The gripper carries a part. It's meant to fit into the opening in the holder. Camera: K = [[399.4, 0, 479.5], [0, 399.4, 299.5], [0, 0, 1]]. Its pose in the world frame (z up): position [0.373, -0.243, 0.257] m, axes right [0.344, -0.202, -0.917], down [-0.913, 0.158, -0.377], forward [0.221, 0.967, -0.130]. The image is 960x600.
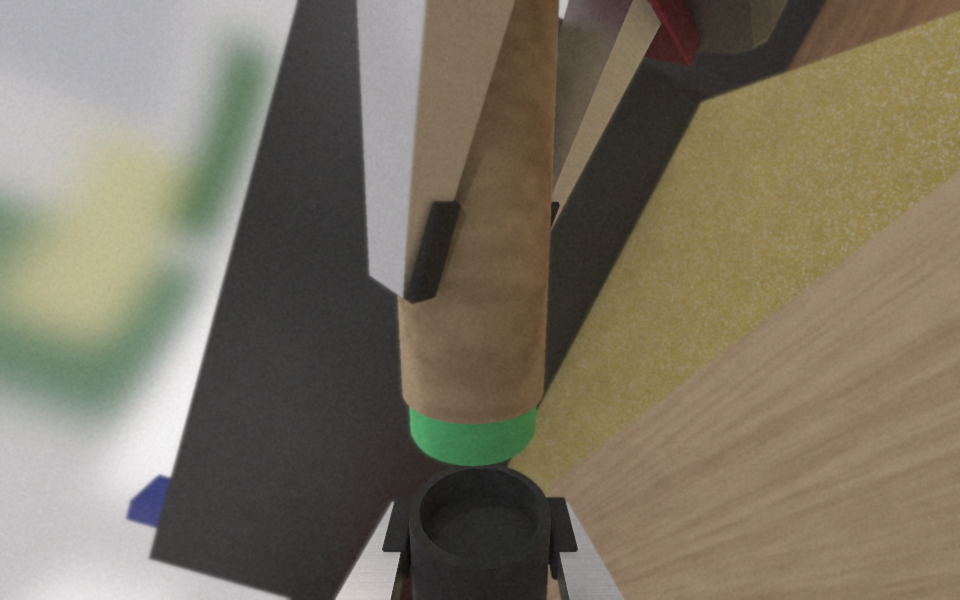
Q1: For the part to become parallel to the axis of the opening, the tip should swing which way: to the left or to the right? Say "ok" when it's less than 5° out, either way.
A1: ok

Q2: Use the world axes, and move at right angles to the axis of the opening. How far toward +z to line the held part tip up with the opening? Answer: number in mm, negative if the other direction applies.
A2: -1.6

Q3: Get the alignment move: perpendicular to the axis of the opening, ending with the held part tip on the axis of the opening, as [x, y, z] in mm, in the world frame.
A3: [3.9, 6.8, -1.6]

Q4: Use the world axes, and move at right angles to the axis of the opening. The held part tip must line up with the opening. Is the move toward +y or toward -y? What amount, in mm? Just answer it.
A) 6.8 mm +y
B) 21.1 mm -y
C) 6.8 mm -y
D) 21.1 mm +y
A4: A

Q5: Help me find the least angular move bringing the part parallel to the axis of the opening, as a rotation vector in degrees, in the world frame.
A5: [0, 0, 0]

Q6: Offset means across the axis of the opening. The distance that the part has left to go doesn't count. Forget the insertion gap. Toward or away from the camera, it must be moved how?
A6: Away from the camera

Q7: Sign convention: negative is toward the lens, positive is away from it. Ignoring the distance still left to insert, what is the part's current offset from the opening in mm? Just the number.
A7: -7.8

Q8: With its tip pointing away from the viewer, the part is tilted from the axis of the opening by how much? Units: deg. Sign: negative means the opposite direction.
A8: 0

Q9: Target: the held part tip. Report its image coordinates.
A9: [473, 428]

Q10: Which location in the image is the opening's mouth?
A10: [480, 507]

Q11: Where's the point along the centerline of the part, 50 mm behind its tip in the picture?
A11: [472, 179]

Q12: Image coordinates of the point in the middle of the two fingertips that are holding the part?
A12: [466, 272]

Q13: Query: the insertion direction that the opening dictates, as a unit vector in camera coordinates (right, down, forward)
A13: [0.00, 0.97, 0.24]

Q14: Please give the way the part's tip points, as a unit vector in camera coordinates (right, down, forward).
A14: [0.00, 0.97, 0.24]

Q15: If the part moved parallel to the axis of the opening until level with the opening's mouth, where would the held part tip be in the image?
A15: [473, 533]

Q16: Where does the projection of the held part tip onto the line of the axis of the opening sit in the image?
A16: [480, 409]
